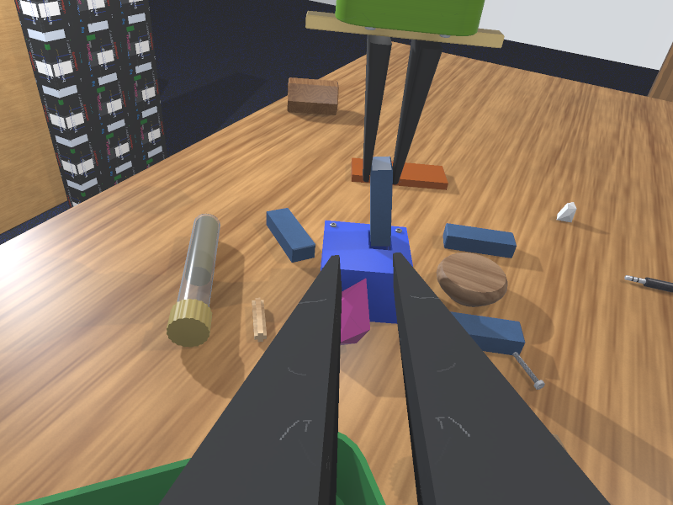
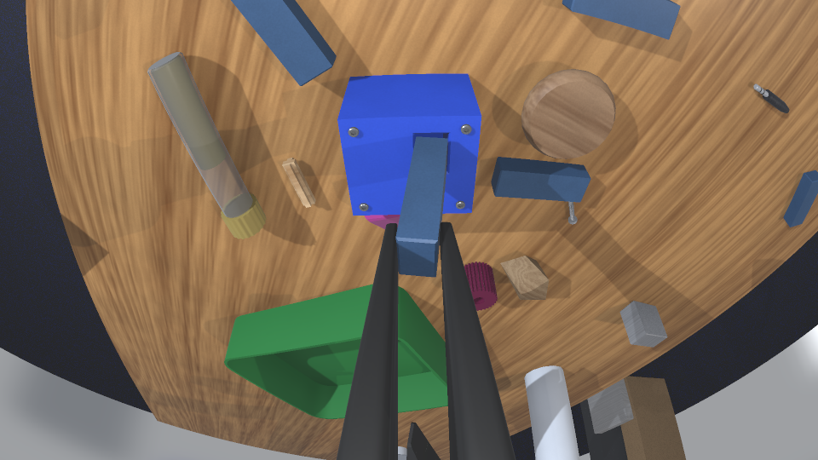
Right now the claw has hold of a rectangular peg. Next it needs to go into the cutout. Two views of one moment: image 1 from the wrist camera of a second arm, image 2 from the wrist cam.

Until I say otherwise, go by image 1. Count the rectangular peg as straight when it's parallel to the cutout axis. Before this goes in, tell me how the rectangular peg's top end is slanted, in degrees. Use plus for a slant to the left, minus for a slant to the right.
+7°

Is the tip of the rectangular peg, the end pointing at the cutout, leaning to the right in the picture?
Yes

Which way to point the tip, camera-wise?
Toward the camera.

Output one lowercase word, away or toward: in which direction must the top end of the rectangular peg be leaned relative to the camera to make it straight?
away
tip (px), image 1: [380, 238]
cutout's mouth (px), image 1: [379, 240]
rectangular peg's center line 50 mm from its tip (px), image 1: [381, 166]
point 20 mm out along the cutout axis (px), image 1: [384, 212]
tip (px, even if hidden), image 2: [431, 154]
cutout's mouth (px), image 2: [431, 154]
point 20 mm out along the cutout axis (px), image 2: [434, 186]
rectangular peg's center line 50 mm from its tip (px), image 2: [417, 255]
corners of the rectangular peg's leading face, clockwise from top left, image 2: [418, 137], [445, 138], [444, 171], [418, 170]
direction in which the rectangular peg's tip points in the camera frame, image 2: [0.13, -0.73, 0.67]
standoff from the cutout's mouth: 1.0 mm
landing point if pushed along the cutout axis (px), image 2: [431, 153]
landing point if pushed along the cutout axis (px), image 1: [379, 239]
